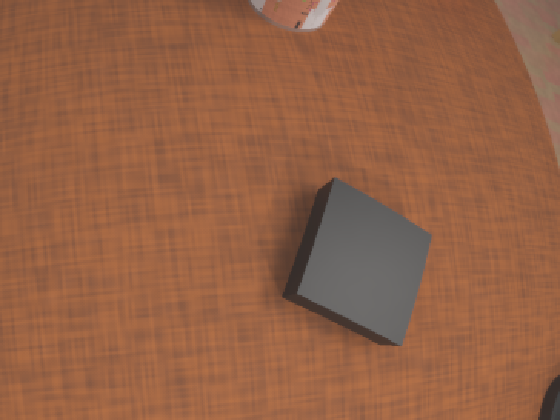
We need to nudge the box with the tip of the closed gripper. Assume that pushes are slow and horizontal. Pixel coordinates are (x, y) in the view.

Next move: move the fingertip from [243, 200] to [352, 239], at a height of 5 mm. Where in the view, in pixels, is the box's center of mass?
[361, 264]

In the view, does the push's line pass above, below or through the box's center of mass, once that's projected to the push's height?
Above it

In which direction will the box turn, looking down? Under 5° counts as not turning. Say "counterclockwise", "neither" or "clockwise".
clockwise
